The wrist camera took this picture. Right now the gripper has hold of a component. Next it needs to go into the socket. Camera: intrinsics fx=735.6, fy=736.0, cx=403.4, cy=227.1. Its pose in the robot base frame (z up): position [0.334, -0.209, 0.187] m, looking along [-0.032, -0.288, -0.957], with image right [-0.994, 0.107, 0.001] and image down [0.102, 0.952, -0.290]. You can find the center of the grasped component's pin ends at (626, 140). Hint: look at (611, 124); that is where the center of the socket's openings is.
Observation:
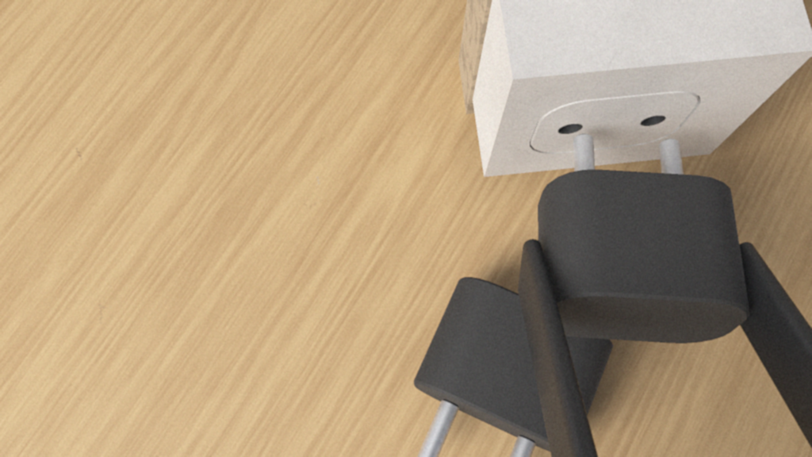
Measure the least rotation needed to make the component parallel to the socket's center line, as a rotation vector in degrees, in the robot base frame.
[-10, 0, 10]

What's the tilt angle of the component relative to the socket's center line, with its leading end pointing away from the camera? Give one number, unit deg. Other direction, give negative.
13

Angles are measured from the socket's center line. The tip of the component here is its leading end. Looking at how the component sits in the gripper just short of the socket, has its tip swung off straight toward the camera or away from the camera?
Its tip has swung 13° away from the camera.

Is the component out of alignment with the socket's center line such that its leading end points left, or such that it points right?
right

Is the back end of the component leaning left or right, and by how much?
Left, 6°

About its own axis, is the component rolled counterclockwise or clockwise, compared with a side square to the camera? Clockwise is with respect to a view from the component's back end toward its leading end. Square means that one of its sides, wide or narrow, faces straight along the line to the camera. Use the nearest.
clockwise

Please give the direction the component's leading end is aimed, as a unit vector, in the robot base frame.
[-0.17, -0.97, -0.17]

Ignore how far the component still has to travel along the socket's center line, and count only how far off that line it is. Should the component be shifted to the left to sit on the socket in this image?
Yes

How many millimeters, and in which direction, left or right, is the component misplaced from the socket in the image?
2.3 mm, right

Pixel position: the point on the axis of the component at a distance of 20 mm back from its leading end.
(632, 220)

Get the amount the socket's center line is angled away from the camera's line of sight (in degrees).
68

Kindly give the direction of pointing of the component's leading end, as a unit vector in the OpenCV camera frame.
[0.07, -0.89, 0.45]

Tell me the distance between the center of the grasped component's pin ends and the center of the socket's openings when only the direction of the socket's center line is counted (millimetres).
4.5

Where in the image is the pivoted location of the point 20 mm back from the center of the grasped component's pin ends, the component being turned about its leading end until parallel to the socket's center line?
(644, 225)

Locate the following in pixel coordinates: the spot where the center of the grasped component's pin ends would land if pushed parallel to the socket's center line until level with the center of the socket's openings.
(622, 121)
